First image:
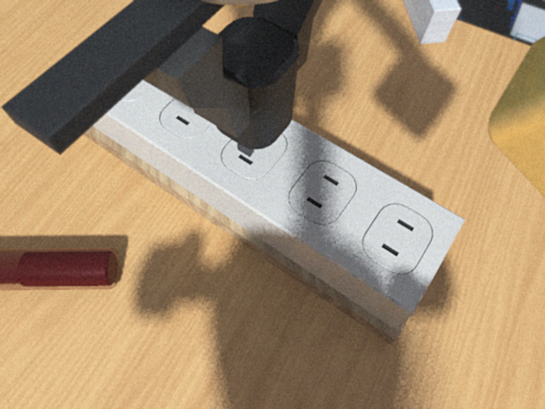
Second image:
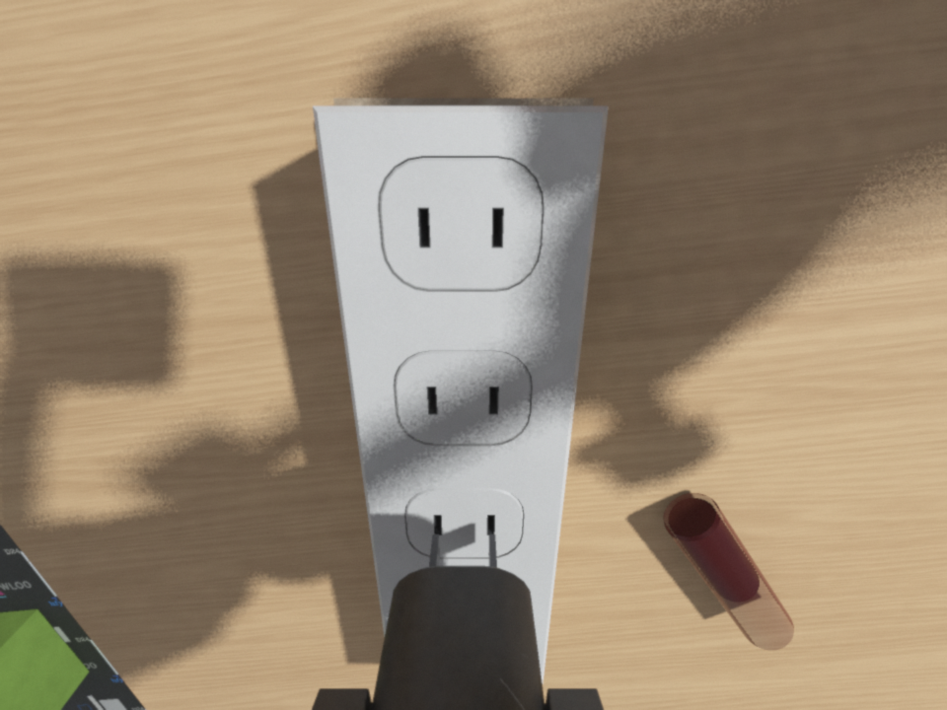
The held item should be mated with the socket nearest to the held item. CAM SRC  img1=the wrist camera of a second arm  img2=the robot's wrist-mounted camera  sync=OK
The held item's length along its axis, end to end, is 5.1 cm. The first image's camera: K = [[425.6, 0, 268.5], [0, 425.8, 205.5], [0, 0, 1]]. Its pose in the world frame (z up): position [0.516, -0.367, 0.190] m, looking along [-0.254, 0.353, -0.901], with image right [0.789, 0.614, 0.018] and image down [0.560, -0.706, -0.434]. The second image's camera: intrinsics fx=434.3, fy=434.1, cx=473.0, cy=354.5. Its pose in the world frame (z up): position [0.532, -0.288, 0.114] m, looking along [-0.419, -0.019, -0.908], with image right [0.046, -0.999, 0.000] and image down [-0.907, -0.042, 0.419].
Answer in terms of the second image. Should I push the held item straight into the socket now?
Yes. It's lined up and straight, so guide it straight in.
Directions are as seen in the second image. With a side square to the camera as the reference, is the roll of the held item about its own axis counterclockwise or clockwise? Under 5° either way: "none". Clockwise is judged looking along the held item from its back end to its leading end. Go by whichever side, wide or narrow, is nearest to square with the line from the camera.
none
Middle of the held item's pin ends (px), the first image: [253, 142]
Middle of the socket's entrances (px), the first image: [254, 149]
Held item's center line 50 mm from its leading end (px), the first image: [252, 50]
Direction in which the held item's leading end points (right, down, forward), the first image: [-0.02, 0.44, 0.90]
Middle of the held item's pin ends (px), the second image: [464, 543]
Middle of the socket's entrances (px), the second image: [464, 525]
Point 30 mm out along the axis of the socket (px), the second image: [461, 656]
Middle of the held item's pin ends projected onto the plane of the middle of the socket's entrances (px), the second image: [464, 525]
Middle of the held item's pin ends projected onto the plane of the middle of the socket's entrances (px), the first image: [254, 149]
